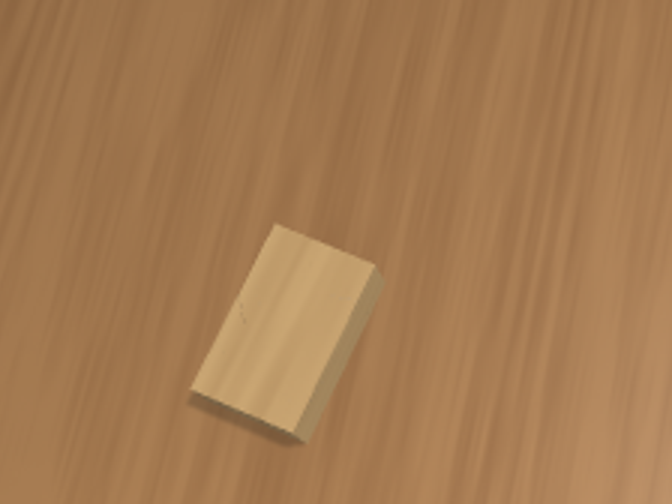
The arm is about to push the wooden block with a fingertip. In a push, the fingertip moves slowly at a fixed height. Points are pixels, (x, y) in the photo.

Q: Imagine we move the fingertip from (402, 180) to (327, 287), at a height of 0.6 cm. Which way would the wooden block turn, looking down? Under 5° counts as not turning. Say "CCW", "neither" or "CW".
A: neither

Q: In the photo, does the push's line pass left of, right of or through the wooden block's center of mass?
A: Through it

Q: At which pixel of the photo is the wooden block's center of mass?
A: (291, 334)

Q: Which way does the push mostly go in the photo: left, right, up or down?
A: down
